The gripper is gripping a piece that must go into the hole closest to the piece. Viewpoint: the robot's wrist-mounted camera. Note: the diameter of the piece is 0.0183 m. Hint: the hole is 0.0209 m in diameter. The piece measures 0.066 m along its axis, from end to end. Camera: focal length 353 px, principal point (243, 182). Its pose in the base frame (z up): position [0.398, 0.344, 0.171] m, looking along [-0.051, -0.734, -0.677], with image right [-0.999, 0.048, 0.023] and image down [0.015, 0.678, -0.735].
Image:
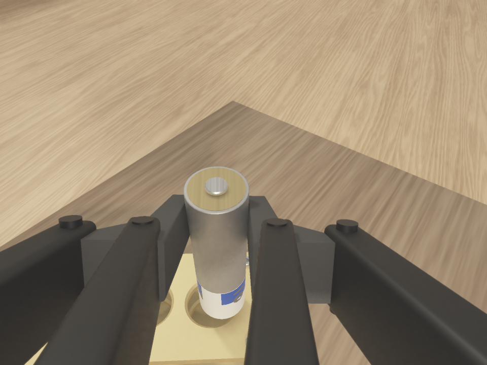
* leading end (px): (222, 297)
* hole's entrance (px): (212, 301)
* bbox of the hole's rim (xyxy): [187, 279, 236, 325]
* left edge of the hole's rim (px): (187, 303)
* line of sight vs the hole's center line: 28.8°
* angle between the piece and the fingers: 56.9°
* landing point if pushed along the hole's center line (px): (222, 303)
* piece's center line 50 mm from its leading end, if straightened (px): (219, 215)
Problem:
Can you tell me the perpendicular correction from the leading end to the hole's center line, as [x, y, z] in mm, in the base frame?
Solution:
[4.4, -1.2, 0.0]
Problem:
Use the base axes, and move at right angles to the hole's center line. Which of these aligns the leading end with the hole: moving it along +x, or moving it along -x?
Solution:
+x
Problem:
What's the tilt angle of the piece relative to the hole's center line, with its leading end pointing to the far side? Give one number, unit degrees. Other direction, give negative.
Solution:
2.8
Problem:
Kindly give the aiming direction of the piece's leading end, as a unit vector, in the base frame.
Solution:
[-0.01, -0.05, -1.00]
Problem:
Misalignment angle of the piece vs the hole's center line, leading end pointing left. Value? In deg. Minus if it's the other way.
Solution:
-0.6
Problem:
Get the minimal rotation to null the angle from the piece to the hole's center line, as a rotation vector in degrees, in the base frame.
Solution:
[3, 0, 0]
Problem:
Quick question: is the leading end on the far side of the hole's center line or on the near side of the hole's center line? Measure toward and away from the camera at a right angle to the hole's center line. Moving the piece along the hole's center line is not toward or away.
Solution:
near side
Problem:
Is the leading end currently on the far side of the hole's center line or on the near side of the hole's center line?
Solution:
near side
